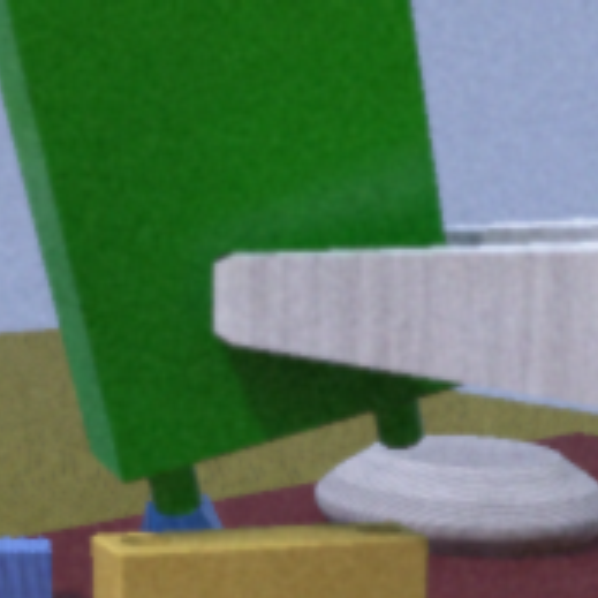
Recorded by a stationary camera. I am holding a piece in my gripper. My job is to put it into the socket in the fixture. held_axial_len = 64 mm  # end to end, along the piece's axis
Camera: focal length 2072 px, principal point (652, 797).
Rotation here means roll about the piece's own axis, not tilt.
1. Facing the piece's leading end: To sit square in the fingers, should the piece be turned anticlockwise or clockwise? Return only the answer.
Anticlockwise
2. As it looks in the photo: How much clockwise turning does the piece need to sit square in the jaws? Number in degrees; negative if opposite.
22
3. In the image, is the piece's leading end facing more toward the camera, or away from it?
Away
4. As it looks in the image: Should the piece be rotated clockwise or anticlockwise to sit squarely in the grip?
Clockwise
